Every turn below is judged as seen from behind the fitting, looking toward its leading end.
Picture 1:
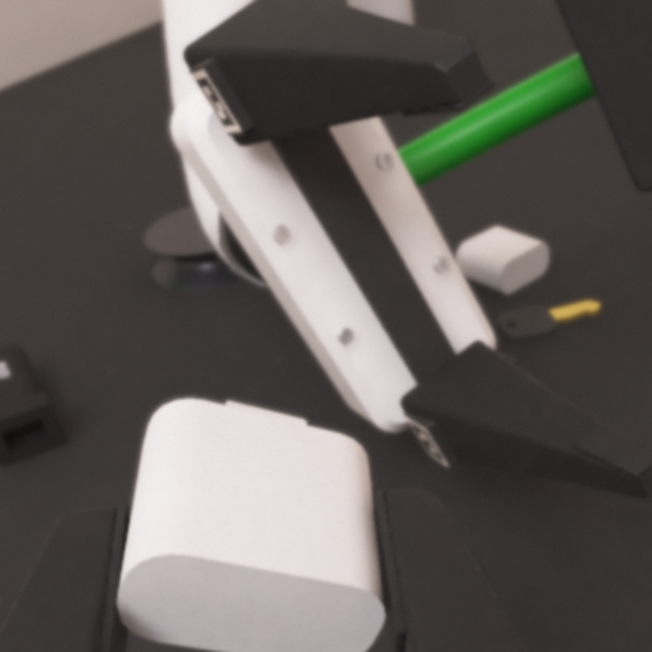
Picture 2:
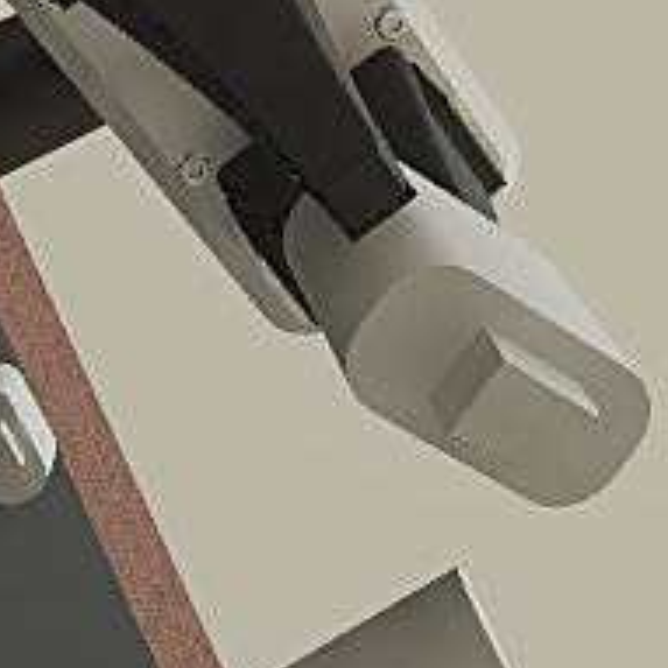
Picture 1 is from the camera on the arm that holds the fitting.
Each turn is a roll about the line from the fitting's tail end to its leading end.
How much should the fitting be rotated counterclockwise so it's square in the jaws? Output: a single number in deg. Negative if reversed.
19

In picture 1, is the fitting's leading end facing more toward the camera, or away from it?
away

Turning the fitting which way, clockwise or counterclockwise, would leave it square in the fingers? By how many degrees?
counterclockwise, 19 degrees

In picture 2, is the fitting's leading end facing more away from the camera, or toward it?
toward
